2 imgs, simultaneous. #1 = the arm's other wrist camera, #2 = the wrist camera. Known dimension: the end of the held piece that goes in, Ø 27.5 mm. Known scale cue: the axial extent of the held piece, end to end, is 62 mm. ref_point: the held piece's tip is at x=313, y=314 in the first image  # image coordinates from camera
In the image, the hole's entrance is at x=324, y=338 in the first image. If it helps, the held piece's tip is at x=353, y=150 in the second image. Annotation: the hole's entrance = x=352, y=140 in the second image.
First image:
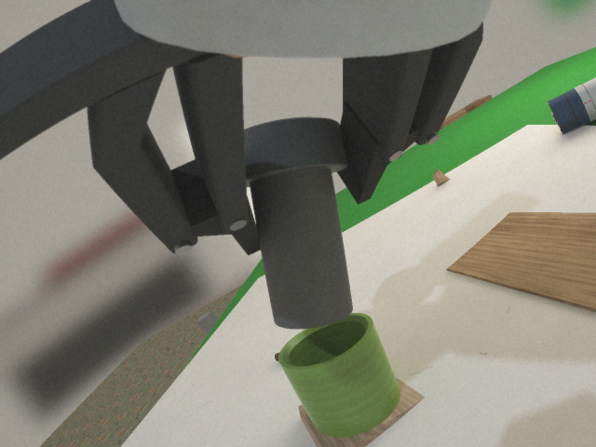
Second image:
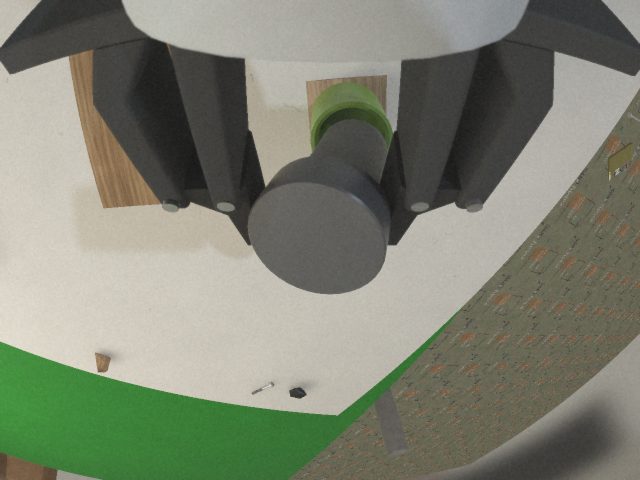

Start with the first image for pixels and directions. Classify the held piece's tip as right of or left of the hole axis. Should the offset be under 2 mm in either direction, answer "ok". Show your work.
Tip at x=313, y=314, hole at x=324, y=338
Gap along the axis ≈ 10.4 mm
Pushed straight in, it lands at x=325, y=338
Its miss has a component of 0.3 px right
Scale that way ≈ 2.84 px/mm
Offset = 0.3 / 2.84 = 0.1 mm
Answer: ok

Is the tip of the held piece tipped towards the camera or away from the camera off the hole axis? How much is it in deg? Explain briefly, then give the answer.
If it were straight, the held piece would be seen about 71° from end-on
It's seen about 72° from end-on
Its tail end leans 72 - 71 = 1° away from the camera, so its tip points towards the camera
Answer: Towards, 1°

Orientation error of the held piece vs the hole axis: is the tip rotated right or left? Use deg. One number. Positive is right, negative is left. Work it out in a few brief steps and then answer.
Tip at x=313, y=314
50 mm back along its center line: x=288, y=168
If it were straight, that would be at x=252, y=179
The difference has a component of 37.7 px right
At about 3.03 px/mm, that's 37.7 / 3.03 = 12.4 mm
Its tail end leans asin(12.4 / 50) = 14° that way, so its tip points left
Answer: -14
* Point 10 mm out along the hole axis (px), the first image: x=313, y=315
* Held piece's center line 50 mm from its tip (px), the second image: x=324, y=219
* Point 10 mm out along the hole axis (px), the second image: x=354, y=150
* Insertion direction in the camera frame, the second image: [0.00, -0.64, 0.77]
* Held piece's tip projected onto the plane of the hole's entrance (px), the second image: x=351, y=140
